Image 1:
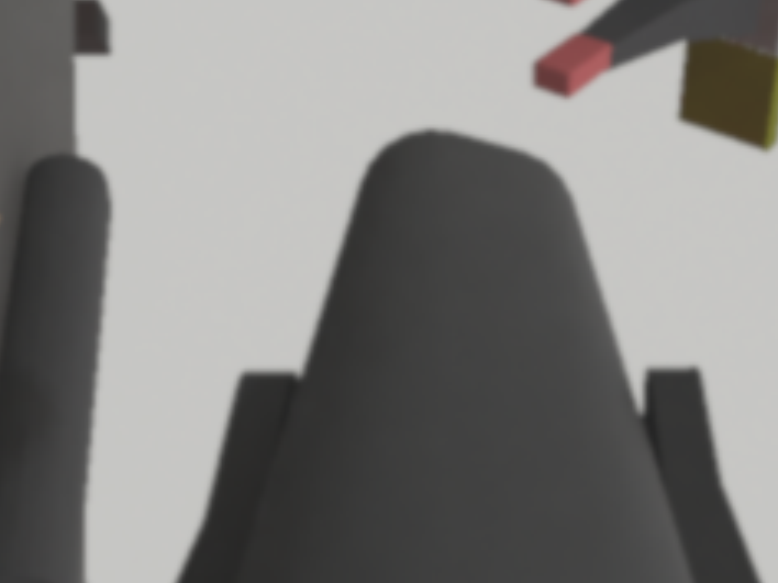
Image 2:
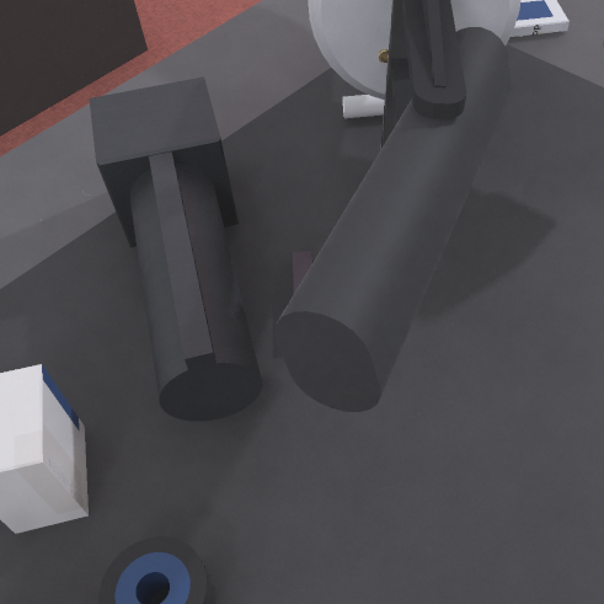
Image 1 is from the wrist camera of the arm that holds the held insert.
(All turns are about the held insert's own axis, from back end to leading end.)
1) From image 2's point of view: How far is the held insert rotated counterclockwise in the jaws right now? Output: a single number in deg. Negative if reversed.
17

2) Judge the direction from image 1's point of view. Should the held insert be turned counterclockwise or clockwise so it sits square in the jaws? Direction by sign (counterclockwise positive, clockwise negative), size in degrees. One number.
17

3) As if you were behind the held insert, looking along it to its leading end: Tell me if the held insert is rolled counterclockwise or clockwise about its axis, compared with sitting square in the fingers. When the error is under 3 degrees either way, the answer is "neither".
clockwise
